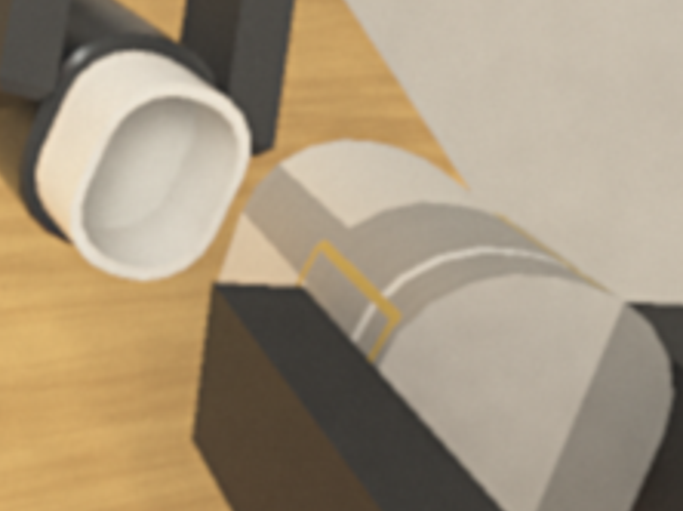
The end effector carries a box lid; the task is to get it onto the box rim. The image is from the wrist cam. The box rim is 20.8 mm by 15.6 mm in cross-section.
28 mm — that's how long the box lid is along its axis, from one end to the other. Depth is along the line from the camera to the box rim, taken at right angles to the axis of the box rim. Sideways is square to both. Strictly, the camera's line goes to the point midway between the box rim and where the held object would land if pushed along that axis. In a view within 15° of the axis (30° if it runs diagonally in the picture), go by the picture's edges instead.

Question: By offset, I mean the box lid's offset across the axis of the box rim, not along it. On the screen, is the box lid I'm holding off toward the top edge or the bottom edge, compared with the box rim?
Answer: top
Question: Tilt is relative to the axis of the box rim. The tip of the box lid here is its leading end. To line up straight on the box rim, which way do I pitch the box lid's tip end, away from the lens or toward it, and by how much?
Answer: Toward the lens, 7°
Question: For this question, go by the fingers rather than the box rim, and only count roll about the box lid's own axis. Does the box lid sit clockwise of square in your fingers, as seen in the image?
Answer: Yes
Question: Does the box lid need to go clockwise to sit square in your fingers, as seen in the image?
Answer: No
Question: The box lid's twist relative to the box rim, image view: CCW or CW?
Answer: CCW
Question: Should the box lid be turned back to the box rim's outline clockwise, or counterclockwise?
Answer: clockwise
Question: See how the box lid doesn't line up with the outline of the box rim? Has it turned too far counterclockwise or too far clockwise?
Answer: counterclockwise
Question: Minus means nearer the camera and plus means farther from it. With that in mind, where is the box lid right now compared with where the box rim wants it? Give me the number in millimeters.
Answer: +3.3 mm
